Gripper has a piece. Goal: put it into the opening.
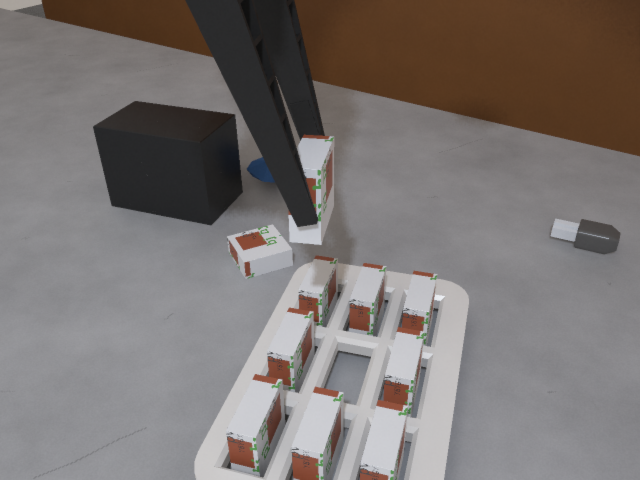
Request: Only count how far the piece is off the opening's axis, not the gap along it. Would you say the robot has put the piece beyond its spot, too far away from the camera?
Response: Yes
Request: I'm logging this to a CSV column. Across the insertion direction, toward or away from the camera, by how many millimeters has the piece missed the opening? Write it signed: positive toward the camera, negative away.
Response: -4
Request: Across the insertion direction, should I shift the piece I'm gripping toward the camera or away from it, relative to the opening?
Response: I should shift it toward the camera.
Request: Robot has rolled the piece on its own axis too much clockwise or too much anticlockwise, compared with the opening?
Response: anticlockwise
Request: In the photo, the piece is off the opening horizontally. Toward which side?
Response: The left side
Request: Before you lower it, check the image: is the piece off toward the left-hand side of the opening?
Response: Yes
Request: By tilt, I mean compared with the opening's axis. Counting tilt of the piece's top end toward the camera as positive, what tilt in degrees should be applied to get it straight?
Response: 2°
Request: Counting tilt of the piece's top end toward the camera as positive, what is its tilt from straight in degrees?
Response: -2°
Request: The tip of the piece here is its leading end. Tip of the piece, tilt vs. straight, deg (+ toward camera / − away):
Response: 2°
